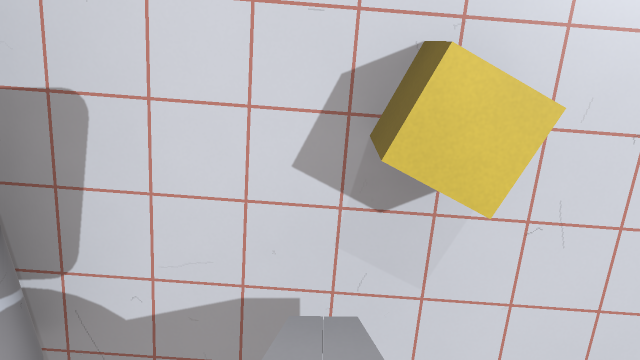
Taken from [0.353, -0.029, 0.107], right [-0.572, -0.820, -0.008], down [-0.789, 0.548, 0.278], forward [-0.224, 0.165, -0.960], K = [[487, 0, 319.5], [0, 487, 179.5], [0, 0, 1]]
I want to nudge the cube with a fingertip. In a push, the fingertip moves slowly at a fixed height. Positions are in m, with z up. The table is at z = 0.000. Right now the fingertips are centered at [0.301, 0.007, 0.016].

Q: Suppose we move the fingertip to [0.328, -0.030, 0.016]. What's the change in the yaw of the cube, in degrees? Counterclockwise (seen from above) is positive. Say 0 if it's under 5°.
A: -26
